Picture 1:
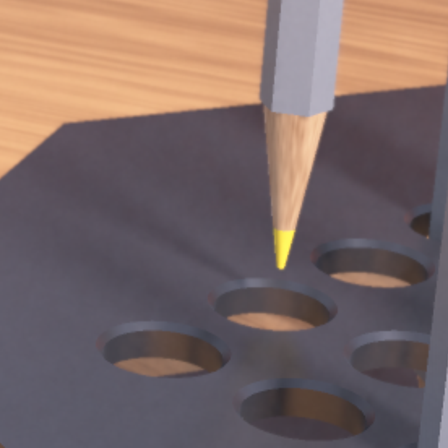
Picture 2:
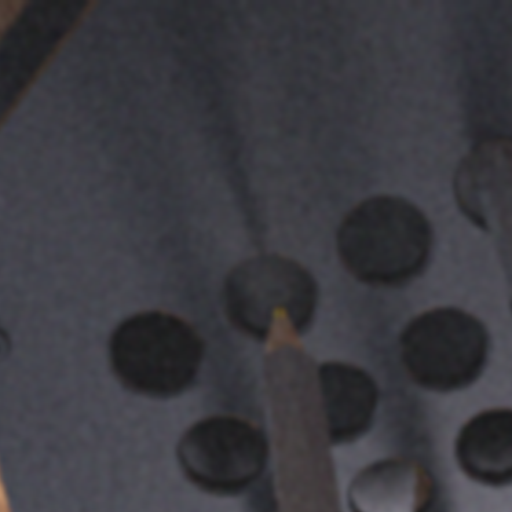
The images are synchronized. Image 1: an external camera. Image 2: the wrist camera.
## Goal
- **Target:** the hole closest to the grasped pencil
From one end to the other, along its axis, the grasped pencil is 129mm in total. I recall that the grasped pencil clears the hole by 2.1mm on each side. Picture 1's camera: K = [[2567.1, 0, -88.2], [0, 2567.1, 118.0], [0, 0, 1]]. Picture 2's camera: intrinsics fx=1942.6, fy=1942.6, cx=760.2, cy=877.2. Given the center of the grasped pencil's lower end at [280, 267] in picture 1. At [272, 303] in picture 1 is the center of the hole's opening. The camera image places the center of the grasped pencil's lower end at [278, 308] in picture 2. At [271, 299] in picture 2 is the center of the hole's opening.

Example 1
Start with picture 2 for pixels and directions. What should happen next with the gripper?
It's lined up and straight, so guide it straight in.
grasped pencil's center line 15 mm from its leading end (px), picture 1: [293, 123]
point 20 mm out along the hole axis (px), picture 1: [290, 111]
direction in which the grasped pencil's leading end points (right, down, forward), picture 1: [-0.04, 0.94, 0.34]
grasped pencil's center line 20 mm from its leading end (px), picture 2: [290, 382]
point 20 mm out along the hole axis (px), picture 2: [282, 371]
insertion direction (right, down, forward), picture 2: [-0.25, -0.65, 0.72]
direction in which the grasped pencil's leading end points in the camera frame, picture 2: [-0.25, -0.65, 0.72]
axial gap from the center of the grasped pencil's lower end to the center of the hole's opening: 4 mm
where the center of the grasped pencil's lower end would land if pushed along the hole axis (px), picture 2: [276, 296]
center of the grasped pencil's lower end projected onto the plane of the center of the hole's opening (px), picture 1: [277, 301]
